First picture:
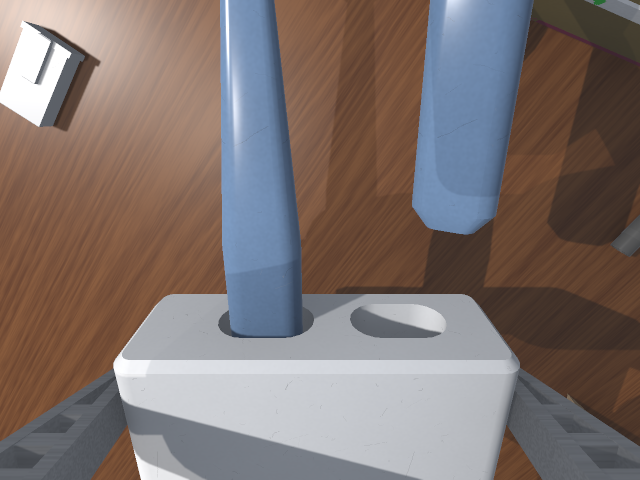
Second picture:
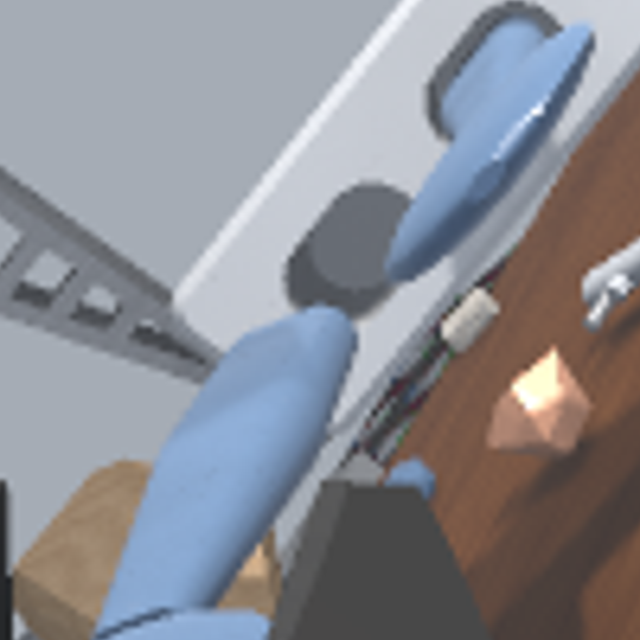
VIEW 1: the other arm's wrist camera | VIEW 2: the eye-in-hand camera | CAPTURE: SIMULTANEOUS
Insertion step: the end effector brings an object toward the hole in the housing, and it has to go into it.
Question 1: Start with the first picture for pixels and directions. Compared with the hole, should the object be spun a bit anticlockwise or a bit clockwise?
anticlockwise

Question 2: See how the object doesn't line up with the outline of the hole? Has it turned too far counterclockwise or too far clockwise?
clockwise

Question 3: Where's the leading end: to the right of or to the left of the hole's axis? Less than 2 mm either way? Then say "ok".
Right

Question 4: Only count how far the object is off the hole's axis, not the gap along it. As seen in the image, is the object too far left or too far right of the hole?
Too far right

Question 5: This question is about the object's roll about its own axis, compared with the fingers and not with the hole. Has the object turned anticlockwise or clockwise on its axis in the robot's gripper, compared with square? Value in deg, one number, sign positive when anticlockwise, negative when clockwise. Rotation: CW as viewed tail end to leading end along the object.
22

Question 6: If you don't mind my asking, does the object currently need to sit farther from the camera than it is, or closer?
closer

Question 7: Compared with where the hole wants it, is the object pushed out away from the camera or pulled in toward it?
Pushed out

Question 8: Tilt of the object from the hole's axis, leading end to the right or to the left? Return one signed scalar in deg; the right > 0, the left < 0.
0

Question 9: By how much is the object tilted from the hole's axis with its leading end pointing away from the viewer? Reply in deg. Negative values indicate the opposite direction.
0
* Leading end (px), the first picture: (449,227)
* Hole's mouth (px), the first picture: (397,319)
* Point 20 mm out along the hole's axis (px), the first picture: (404,238)
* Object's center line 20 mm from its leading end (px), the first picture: (463,128)
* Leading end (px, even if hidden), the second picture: (295,346)
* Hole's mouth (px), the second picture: (354,258)
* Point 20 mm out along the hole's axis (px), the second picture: (342,283)
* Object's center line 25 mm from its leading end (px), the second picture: (272,391)
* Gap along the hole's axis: 22 mm
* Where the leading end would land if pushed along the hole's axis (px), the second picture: (312,314)
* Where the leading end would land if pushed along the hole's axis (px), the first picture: (437,319)

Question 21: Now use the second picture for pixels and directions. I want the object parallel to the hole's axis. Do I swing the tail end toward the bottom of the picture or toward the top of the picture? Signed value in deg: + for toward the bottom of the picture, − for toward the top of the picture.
0
